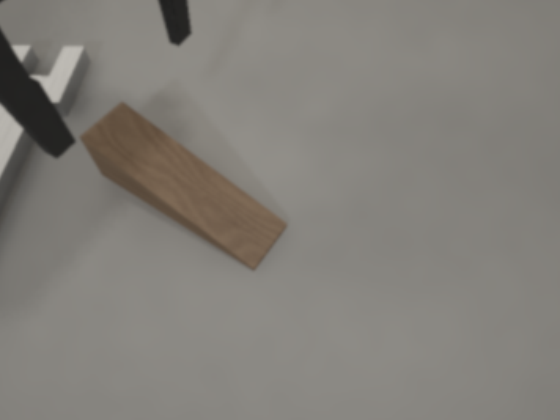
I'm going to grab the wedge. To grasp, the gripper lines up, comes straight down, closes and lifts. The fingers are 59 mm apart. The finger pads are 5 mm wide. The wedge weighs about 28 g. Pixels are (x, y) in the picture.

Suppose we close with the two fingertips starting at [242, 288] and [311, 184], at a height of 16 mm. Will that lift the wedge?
No.
